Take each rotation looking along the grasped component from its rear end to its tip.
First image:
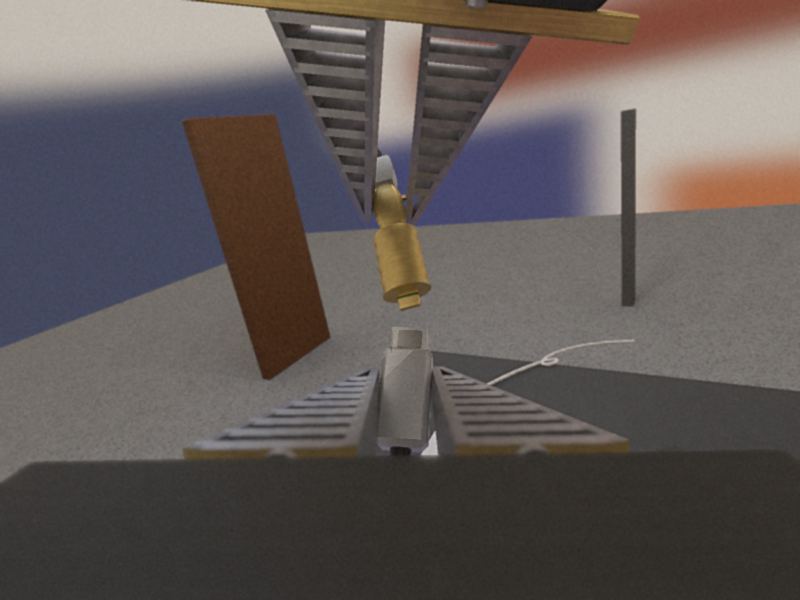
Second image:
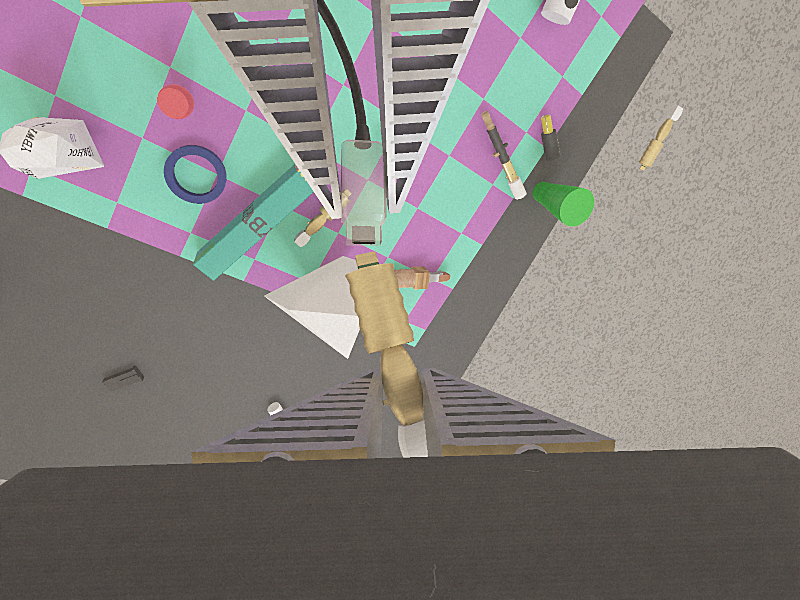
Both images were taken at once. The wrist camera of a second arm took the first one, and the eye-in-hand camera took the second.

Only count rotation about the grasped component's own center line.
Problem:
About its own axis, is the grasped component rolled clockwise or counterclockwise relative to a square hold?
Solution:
clockwise
